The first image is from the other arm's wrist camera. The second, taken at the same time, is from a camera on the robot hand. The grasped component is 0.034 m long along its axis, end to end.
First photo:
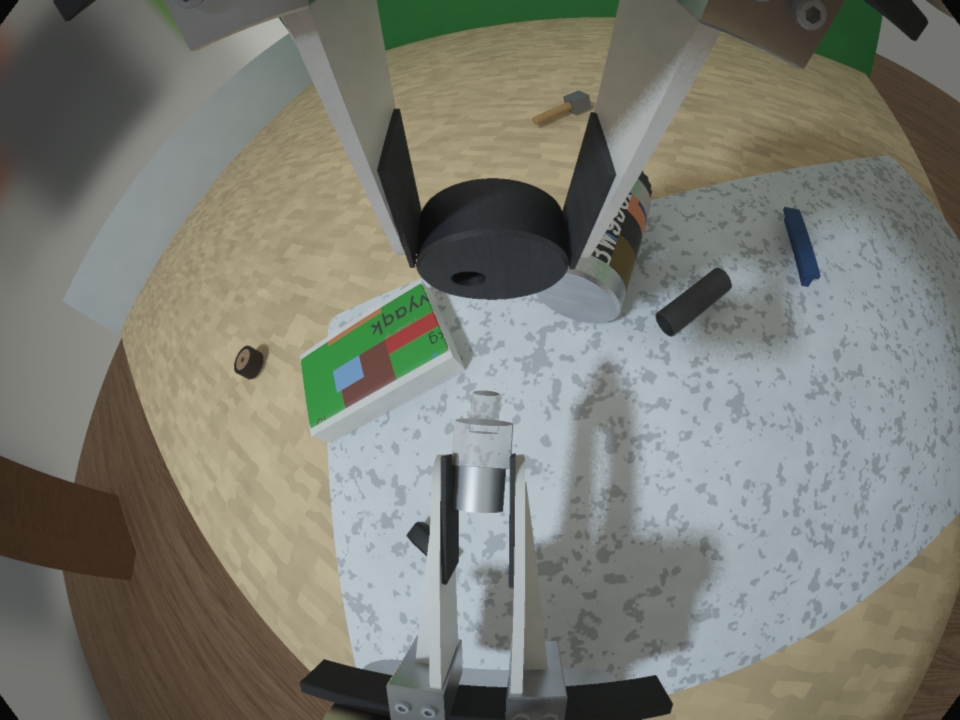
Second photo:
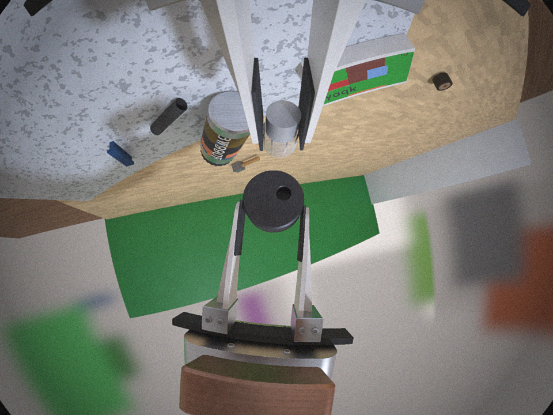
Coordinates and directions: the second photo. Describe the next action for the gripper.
Swing the grasped component's rear end 4 degrees left and 4 degrees away from the camera, pivoting on its tip. Move the grasped component 4.3 mm right and 14.7 mm towards the camera. Then slide it straight in.
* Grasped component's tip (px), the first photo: [486, 393]
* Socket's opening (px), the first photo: [468, 279]
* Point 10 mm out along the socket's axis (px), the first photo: [468, 313]
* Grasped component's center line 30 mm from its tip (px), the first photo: [478, 494]
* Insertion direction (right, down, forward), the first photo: [0.00, -0.98, 0.21]
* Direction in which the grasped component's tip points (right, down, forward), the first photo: [0.07, -0.96, 0.28]
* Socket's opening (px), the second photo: [283, 192]
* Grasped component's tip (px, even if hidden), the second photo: [278, 150]
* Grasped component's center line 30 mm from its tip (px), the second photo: [282, 119]
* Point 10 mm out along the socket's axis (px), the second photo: [284, 187]
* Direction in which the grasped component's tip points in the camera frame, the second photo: [-0.06, 0.19, 0.98]
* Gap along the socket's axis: 30.0 mm
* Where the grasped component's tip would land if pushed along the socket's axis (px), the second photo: [278, 172]
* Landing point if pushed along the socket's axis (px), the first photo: [485, 298]
